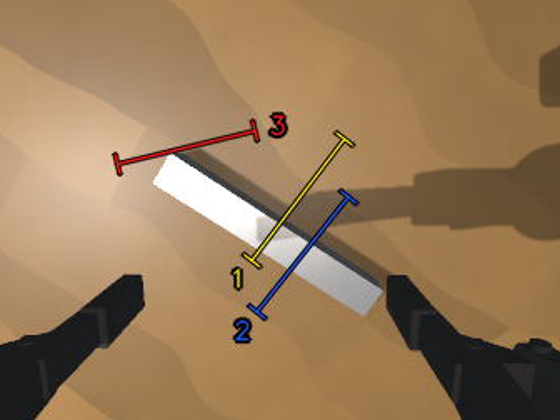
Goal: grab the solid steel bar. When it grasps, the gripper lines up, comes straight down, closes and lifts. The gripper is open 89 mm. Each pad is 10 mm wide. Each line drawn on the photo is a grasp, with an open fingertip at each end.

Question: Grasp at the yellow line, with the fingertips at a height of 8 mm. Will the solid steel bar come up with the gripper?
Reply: Yes
